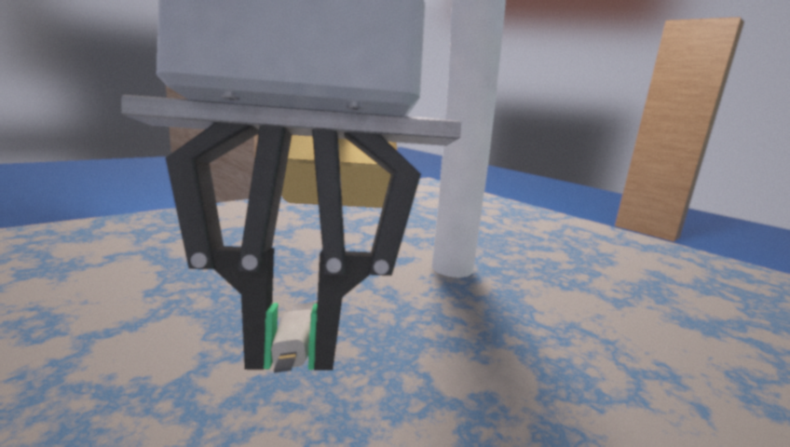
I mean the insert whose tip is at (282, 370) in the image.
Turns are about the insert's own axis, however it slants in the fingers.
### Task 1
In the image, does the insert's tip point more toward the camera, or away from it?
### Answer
toward
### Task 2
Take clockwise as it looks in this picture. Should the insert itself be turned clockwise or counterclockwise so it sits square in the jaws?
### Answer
clockwise
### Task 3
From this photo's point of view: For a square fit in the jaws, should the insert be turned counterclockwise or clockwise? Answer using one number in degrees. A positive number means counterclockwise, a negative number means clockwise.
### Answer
-9
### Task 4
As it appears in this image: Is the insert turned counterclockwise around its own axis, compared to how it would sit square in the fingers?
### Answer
yes
